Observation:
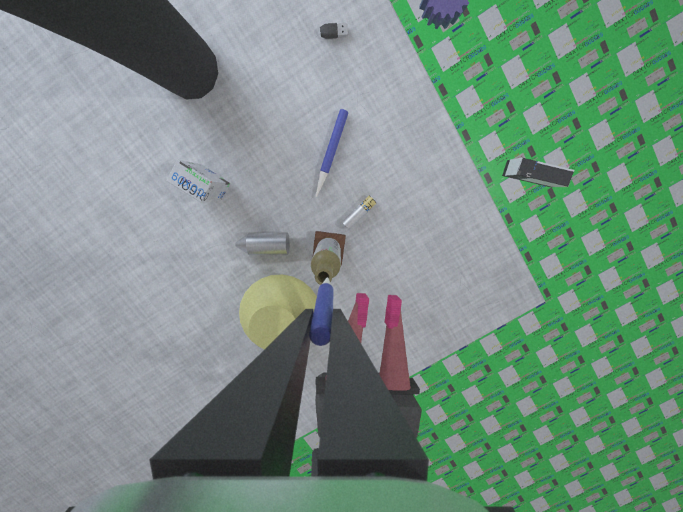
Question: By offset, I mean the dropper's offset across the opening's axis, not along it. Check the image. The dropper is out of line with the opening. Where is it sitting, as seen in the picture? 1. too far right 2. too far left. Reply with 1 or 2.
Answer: 1
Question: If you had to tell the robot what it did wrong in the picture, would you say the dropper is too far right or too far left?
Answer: I'd say it's too far right.
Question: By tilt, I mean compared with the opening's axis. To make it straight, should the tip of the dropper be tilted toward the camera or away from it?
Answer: The tip should be tilted 2° toward the camera.
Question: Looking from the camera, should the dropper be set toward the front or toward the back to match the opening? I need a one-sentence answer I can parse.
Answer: It should be set toward the back.
